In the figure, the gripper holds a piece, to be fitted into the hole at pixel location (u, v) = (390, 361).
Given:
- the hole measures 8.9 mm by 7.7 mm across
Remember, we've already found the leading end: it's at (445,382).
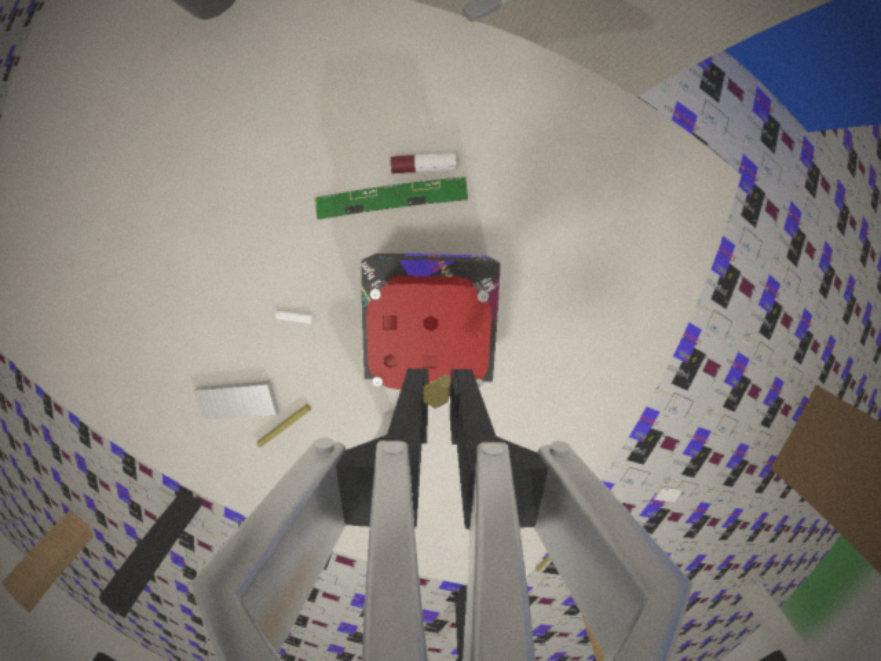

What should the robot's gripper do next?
Tilt the piece's rear end 6.3 degrees right and 20.3 degrees to the far side, pivoting on its leading end. Move the piece 29.9 mm left and 9.9 mm to the far side. Then guide it straight in.
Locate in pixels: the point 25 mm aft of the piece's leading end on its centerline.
(443,384)
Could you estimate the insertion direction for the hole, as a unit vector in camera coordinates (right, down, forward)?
[-0.01, -0.27, 0.96]
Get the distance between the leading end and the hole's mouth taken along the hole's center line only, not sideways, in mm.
42.8
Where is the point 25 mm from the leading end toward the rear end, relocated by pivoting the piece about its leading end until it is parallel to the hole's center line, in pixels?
(446,406)
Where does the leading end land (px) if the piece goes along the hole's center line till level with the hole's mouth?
(443,352)
